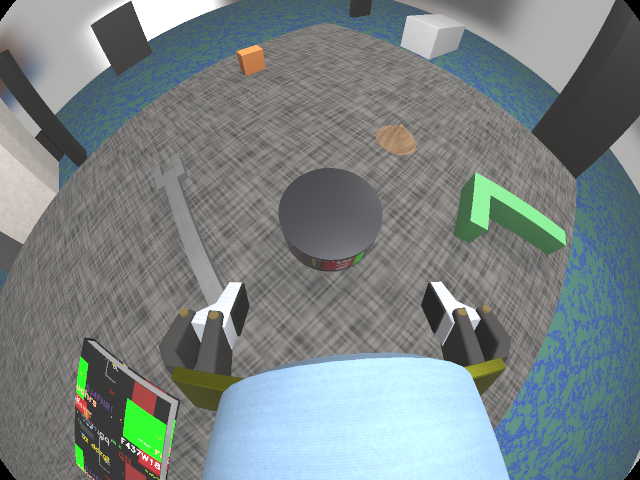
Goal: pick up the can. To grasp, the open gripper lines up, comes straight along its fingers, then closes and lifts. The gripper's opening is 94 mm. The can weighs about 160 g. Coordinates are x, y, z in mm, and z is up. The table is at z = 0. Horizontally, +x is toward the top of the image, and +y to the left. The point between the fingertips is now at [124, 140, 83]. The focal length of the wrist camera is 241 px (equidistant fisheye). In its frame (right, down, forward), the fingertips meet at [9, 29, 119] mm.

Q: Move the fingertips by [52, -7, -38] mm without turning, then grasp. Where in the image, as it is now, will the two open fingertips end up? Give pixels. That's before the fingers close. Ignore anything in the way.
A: [277, 232] and [403, 233]

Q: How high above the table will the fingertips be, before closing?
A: 45 mm

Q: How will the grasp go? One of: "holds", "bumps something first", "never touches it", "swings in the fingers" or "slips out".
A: never touches it

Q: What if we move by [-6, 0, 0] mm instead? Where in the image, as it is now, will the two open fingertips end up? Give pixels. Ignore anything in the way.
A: [246, 305] and [425, 304]

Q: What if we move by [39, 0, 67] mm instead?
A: [210, 143] and [474, 152]

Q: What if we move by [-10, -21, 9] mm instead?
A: [284, 314] and [466, 306]

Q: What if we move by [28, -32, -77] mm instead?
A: [311, 277] and [417, 275]

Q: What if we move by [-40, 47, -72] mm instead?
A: [216, 352] and [331, 359]

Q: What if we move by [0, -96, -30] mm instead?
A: [408, 300] and [510, 290]

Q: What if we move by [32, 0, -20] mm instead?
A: [260, 250] and [406, 251]

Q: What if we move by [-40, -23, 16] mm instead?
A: [285, 380] and [480, 361]
